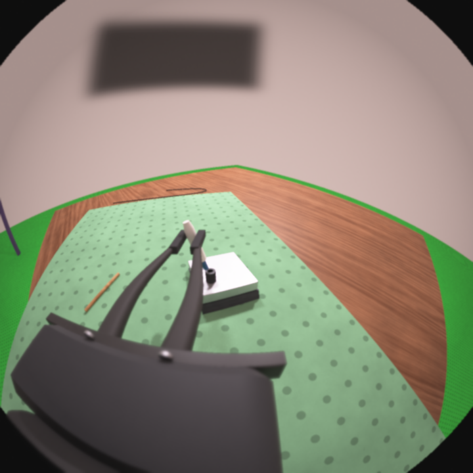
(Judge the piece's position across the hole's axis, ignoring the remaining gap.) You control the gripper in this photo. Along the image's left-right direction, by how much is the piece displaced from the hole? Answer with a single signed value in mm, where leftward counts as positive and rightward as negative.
+3.5 mm

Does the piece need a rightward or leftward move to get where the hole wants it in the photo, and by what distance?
Rightward, 3.5 mm

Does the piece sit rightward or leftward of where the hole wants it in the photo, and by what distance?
Leftward, 3.5 mm

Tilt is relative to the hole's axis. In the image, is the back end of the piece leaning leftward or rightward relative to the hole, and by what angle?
Leftward, 16°
